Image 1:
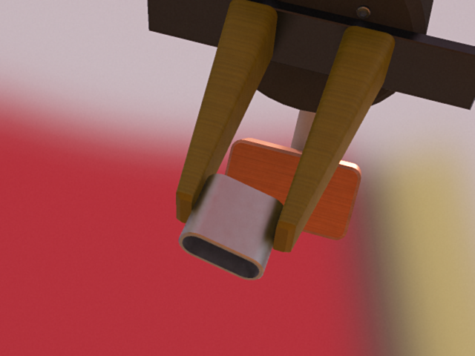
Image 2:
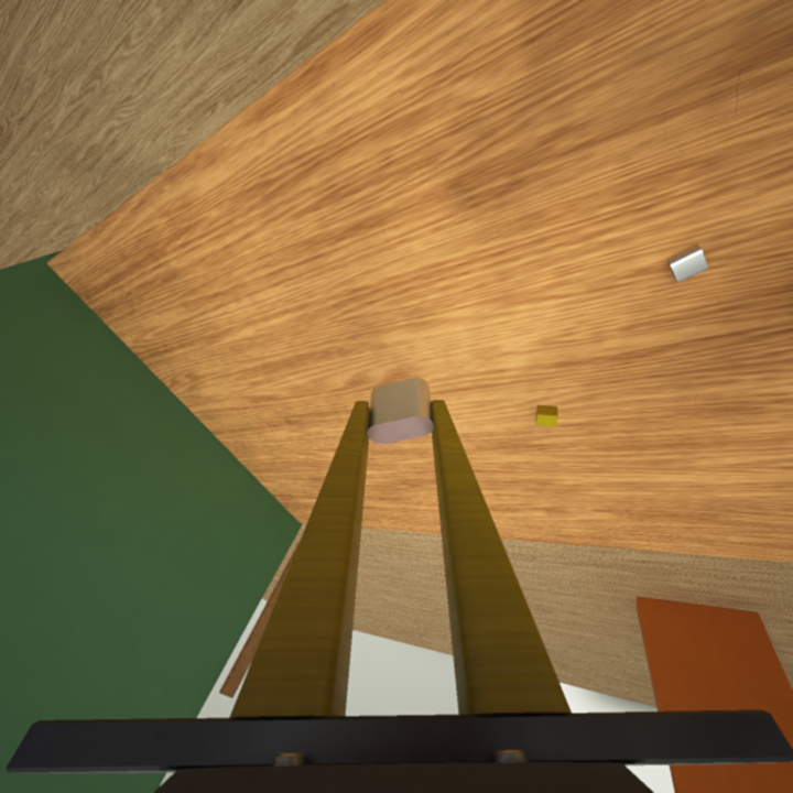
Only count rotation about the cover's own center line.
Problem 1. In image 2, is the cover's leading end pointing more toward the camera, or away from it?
Away

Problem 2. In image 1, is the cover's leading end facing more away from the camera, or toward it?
Toward

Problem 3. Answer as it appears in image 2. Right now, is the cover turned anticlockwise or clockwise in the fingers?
Anticlockwise
